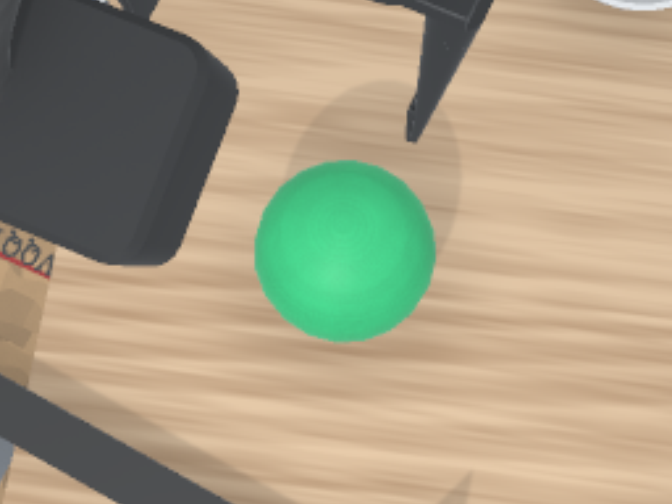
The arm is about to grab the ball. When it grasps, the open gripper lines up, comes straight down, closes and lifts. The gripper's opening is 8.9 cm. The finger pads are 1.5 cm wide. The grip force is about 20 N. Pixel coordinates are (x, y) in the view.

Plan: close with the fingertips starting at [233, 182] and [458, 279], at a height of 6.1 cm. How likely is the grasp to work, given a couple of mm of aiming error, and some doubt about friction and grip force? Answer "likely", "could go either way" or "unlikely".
unlikely
